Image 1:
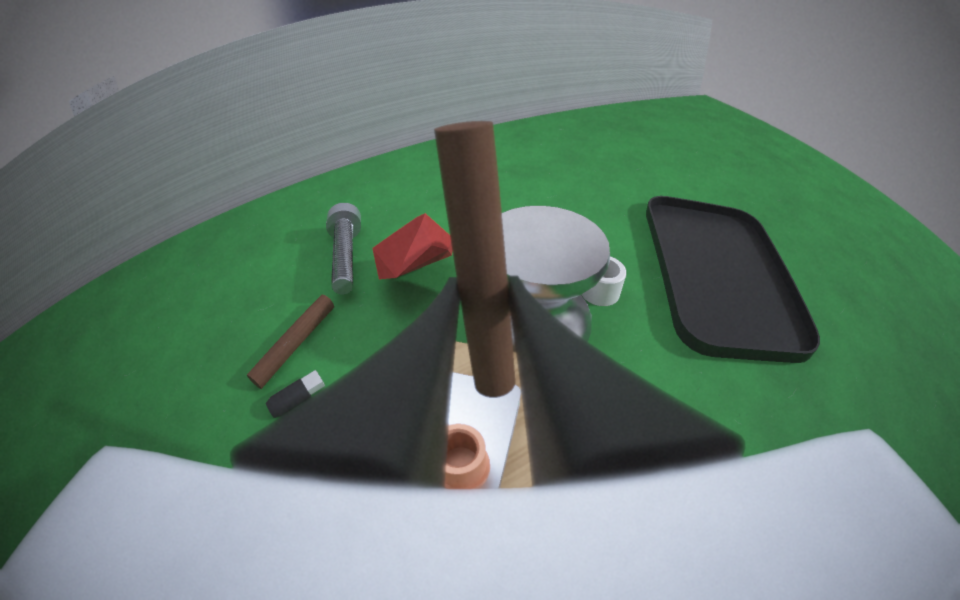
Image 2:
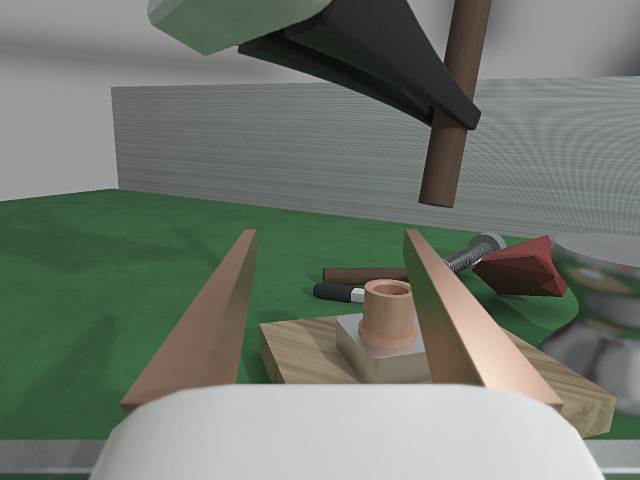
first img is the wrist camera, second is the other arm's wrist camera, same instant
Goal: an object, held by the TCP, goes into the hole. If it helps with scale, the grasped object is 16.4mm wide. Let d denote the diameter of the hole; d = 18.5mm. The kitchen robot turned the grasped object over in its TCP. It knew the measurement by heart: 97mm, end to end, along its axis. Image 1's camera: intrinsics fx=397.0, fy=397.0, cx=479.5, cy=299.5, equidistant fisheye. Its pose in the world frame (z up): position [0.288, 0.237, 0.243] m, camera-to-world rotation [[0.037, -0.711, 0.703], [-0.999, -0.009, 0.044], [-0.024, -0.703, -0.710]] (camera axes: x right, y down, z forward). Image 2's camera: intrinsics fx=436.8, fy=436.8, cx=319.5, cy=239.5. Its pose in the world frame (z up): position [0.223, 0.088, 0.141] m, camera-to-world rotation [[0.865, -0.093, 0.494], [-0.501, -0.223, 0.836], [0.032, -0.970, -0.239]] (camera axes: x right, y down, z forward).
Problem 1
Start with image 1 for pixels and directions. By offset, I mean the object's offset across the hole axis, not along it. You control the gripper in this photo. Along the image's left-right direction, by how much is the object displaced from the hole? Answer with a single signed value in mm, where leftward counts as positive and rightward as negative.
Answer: -18.3 mm

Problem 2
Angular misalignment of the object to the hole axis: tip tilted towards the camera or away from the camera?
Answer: towards

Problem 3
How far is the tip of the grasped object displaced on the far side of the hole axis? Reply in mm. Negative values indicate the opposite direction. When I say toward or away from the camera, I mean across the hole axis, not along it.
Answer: 6.6

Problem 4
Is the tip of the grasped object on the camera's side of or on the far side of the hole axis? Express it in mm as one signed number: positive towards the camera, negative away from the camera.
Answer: -6.6

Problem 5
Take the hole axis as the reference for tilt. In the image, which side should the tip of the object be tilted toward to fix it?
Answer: Left

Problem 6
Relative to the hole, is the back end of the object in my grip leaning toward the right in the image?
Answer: No

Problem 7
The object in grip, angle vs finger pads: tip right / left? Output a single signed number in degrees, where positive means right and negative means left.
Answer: 5
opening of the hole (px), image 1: (457, 447)
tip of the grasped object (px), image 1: (494, 382)
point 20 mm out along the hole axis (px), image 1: (454, 430)
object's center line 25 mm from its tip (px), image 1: (488, 333)
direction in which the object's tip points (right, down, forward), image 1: [0.11, 0.84, 0.54]
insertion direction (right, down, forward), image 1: [0.02, 0.70, 0.71]
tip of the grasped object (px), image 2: (435, 205)
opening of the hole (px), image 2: (390, 287)
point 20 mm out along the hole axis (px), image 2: (393, 251)
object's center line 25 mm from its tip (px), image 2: (445, 152)
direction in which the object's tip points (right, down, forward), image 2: [-0.17, 0.98, 0.05]
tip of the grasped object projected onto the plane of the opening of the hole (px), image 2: (426, 296)
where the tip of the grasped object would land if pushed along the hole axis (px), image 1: (494, 432)
